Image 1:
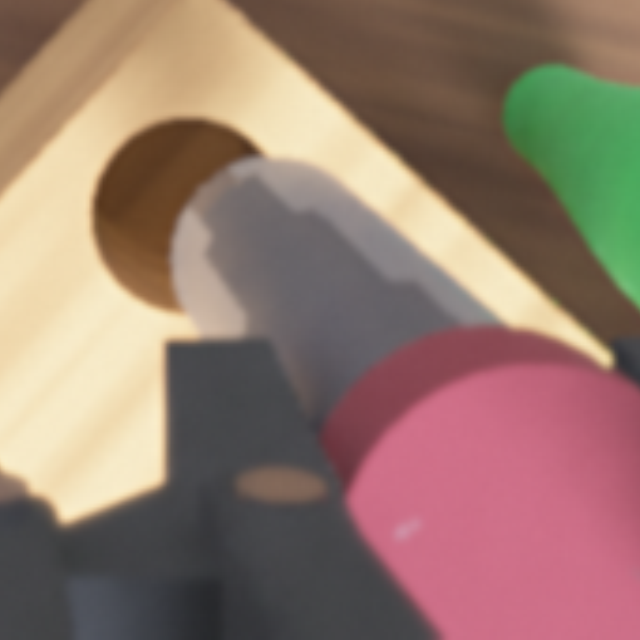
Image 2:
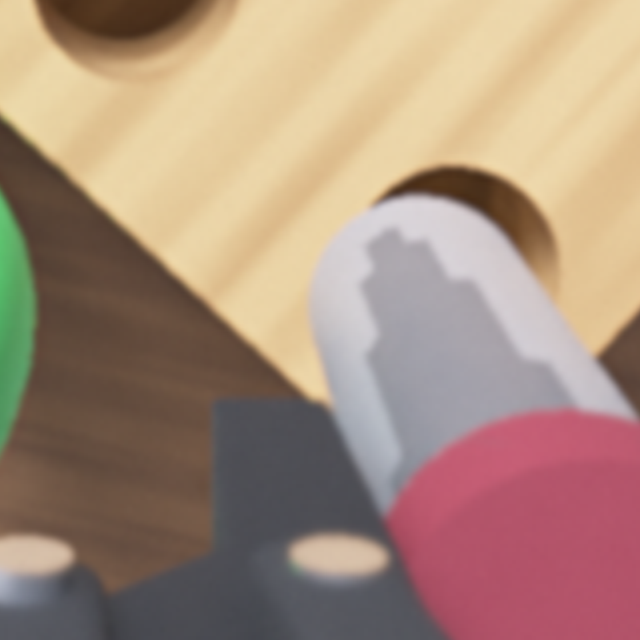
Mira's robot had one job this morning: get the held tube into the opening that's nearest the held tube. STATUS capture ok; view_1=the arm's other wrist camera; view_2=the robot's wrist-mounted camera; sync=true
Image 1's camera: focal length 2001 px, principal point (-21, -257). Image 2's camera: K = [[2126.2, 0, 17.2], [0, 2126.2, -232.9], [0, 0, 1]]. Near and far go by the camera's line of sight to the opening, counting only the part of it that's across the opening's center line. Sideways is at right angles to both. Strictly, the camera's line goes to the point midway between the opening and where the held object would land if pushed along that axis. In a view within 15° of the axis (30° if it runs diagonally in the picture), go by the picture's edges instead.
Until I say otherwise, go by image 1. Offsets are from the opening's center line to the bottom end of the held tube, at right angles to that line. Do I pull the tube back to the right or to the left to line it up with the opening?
left
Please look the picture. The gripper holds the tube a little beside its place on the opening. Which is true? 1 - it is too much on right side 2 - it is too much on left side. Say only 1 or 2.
1
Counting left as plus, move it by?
5.4 mm
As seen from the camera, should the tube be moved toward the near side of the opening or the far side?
near
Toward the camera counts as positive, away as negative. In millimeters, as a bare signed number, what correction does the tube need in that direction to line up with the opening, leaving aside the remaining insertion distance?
3.3
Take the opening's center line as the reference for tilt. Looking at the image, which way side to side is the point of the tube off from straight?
Left
